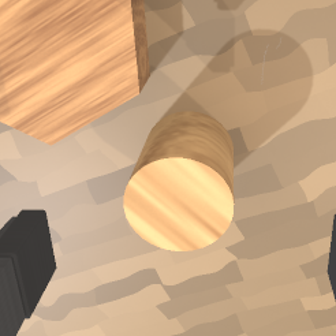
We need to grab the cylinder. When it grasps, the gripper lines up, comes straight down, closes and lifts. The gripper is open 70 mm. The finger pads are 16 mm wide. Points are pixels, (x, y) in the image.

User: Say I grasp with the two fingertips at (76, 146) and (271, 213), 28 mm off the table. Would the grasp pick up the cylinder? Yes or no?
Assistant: Yes
